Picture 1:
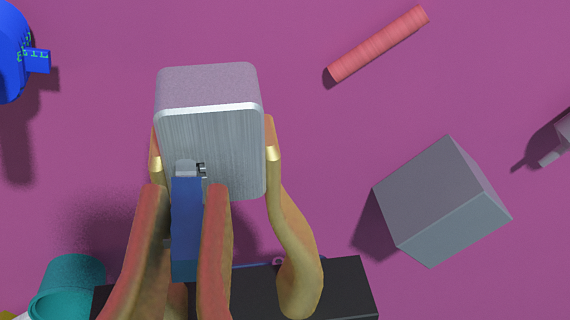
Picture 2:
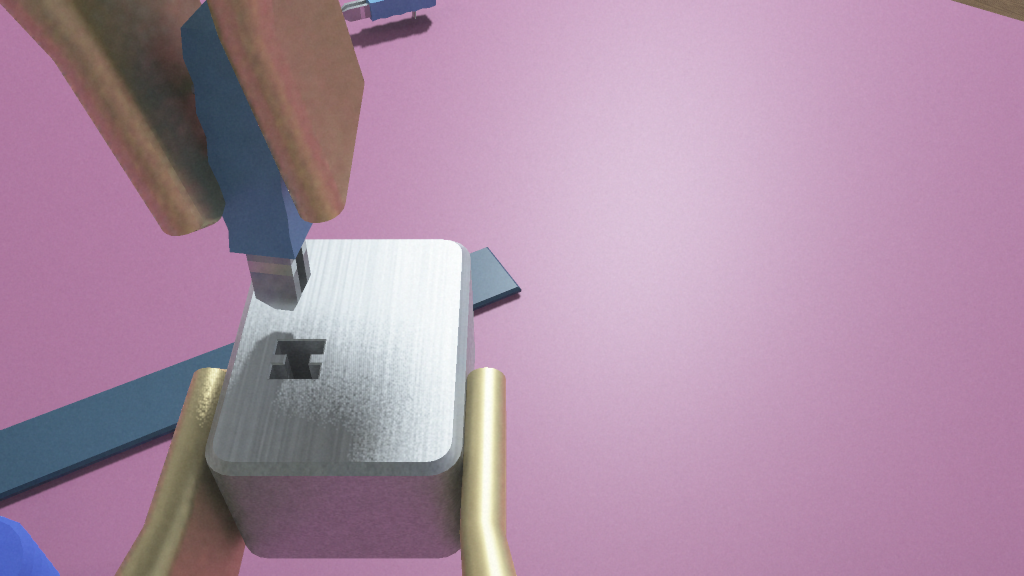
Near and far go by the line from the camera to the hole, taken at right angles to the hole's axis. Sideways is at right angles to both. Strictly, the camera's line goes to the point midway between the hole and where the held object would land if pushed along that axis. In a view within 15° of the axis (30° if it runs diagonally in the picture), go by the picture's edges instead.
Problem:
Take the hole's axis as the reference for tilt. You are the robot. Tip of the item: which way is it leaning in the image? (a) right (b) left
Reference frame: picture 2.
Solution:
b
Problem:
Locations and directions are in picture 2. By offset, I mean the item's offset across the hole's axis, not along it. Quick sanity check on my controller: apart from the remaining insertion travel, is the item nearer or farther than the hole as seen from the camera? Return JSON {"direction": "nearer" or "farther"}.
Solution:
{"direction": "farther"}
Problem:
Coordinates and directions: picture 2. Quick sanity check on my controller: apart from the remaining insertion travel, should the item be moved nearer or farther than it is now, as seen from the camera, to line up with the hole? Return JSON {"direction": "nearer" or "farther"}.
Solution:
{"direction": "nearer"}
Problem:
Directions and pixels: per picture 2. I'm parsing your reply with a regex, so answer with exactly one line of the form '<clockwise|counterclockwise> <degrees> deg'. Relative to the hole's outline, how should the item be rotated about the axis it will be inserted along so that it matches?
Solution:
counterclockwise 8 deg
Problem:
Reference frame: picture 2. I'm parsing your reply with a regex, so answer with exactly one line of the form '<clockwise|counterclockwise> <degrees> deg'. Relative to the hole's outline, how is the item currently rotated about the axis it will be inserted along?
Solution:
clockwise 8 deg
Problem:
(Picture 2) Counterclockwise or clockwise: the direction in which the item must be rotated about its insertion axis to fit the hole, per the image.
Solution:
counterclockwise
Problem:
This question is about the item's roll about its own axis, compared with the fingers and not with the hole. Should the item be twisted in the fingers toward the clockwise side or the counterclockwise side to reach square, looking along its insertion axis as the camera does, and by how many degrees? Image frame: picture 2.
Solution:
the counterclockwise side, 7 degrees
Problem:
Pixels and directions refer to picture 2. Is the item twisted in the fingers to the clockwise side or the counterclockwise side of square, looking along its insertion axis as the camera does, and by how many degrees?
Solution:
the clockwise side, 7 degrees
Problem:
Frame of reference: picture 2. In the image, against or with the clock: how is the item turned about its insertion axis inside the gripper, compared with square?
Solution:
with the clock
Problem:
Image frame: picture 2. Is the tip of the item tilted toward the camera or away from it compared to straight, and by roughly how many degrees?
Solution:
Toward the camera, 4°
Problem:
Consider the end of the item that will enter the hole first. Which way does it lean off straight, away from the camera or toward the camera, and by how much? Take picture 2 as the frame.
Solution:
Toward the camera, 4°
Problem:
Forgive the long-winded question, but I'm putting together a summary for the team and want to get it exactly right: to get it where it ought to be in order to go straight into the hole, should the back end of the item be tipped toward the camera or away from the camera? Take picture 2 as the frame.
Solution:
Toward
